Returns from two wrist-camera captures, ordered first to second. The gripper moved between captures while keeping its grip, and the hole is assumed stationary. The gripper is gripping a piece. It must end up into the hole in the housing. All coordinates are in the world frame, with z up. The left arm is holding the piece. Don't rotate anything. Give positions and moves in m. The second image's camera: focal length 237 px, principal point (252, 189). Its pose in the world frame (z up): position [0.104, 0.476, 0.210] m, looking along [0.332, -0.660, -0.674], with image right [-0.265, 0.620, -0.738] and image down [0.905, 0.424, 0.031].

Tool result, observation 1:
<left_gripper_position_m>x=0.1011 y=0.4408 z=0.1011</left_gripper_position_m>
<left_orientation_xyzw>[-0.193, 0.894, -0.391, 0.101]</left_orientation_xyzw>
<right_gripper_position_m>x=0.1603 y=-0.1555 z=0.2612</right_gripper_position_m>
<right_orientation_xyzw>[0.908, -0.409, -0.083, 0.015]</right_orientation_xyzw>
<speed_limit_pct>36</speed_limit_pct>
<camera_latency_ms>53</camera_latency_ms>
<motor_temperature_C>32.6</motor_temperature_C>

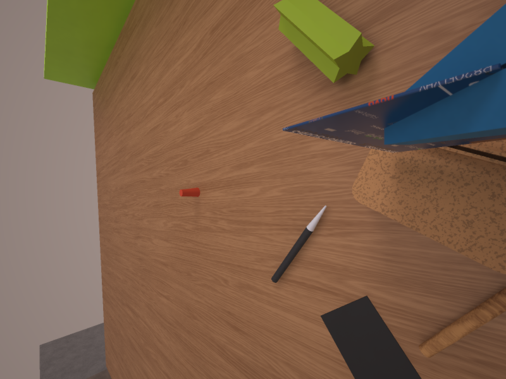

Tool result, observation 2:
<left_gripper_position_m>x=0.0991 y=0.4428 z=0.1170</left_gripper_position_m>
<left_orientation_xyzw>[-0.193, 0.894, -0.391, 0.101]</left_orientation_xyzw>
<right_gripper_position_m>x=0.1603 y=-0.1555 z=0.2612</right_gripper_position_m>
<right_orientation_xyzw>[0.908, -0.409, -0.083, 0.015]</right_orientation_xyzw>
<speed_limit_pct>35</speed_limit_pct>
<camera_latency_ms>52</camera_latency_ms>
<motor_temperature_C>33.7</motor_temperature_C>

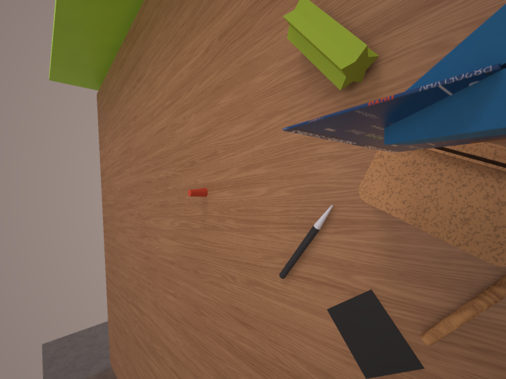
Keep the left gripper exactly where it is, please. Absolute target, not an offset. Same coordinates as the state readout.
x=0.0991 y=0.4428 z=0.1170
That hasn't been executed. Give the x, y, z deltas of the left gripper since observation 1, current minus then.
x=-0.0020 y=0.0020 z=0.0159
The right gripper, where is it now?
x=0.1603 y=-0.1555 z=0.2612
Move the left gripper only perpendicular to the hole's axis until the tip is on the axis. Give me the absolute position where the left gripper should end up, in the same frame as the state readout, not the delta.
x=0.0991 y=0.4426 z=0.1170
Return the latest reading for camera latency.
52 ms
